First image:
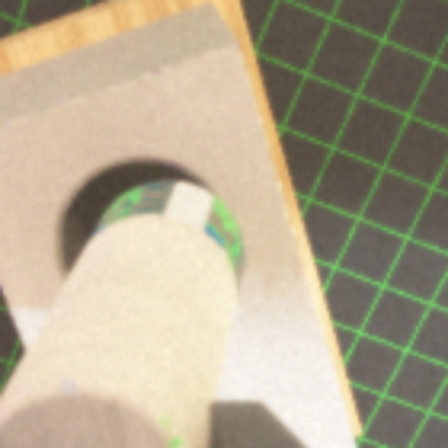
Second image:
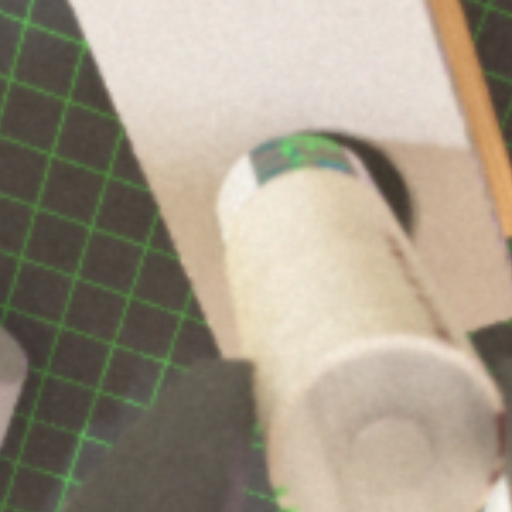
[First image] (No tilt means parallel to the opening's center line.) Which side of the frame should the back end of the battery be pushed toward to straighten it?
Right
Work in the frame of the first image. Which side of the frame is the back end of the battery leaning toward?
Left
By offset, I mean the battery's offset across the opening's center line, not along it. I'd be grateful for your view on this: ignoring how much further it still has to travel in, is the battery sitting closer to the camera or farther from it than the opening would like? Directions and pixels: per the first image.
farther
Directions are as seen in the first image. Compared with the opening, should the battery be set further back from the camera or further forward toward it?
Further forward
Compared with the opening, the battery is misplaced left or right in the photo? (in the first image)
Right
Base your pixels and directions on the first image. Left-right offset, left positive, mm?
-4 mm
